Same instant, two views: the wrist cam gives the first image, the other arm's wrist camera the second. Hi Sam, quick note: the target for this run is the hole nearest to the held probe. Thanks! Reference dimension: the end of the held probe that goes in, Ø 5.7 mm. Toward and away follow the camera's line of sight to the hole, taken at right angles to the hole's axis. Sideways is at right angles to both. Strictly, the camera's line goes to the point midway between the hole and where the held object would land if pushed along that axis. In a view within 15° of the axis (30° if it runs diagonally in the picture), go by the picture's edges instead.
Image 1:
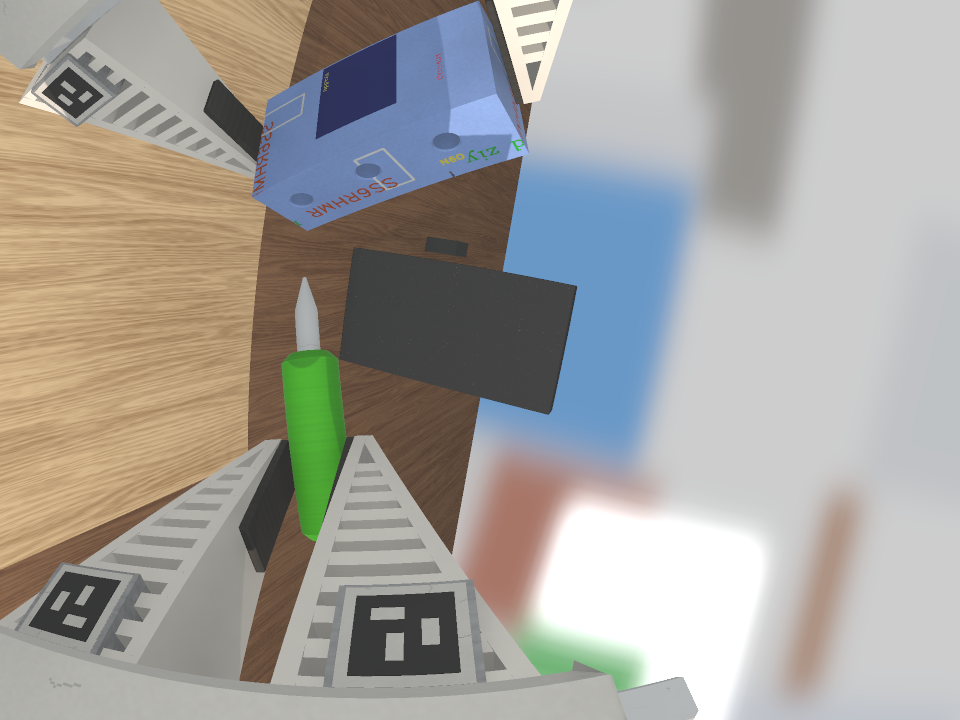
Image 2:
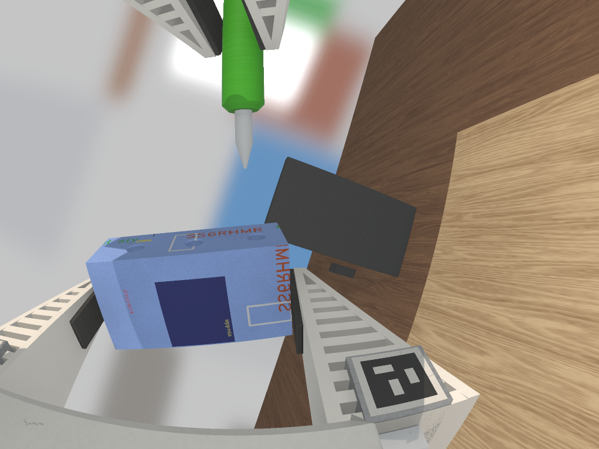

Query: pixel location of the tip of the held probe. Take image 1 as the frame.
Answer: (304, 277)
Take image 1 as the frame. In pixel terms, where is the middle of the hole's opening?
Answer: (301, 200)
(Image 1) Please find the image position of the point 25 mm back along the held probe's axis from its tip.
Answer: (311, 377)
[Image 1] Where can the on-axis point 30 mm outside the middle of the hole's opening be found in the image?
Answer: (296, 302)
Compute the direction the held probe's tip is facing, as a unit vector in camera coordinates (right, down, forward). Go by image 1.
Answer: [-0.13, -0.98, 0.12]
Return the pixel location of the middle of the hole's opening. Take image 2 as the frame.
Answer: (256, 236)
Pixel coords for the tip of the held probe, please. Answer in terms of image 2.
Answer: (245, 168)
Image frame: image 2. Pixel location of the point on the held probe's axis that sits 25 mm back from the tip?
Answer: (243, 93)
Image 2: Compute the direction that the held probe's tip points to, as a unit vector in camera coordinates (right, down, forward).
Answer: [0.03, 0.98, 0.19]
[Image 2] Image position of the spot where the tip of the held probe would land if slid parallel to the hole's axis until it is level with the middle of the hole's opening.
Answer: (249, 237)
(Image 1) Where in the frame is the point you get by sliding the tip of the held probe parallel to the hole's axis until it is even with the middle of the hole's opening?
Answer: (308, 198)
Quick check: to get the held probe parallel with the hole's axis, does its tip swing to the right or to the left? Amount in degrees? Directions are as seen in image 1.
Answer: 4° right
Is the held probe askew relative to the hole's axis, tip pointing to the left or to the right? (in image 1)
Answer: Left
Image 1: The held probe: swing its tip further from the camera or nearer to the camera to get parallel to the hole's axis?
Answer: Further
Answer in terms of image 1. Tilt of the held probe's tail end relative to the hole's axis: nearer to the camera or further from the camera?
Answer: Further
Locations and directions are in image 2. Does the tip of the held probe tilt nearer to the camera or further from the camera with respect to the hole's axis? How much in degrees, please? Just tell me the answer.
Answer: 7° nearer
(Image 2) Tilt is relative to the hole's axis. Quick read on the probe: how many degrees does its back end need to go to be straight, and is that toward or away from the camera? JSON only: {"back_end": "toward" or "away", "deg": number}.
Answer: {"back_end": "toward", "deg": 7}
